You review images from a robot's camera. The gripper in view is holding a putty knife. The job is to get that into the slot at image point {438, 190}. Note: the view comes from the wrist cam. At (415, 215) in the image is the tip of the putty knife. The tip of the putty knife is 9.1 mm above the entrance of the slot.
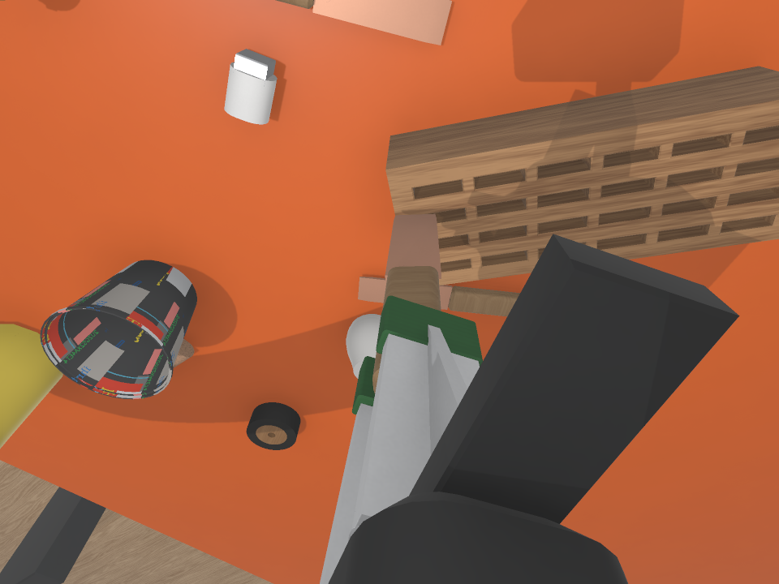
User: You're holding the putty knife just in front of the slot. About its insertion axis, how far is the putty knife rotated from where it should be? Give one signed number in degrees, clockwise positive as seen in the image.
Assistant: +8°
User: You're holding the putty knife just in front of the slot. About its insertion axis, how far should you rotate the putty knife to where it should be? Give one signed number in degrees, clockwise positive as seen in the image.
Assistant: -8°
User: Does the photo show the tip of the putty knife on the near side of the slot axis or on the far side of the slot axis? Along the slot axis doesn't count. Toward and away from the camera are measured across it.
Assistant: far side
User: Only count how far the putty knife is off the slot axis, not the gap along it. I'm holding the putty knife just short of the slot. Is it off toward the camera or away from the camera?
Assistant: It's off away from the camera.
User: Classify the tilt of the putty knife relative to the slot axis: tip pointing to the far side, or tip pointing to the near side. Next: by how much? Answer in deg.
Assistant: 7° to the far side
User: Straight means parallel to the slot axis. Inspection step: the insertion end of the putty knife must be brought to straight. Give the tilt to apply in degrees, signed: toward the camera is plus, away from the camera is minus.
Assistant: 7°
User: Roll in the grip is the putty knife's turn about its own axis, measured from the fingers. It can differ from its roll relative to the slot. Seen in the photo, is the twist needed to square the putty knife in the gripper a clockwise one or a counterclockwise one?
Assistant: It's a clockwise twist.
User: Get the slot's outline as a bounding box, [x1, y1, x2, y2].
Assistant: [412, 180, 463, 199]
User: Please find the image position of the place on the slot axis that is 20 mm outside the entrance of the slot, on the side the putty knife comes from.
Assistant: (440, 208)
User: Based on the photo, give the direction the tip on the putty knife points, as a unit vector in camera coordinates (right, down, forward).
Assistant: [0.06, -0.48, 0.87]
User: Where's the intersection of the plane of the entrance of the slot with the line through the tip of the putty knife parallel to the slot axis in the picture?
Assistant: (415, 207)
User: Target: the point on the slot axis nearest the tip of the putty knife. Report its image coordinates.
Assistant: (438, 198)
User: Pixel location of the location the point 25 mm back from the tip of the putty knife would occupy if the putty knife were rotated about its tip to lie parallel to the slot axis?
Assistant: (415, 241)
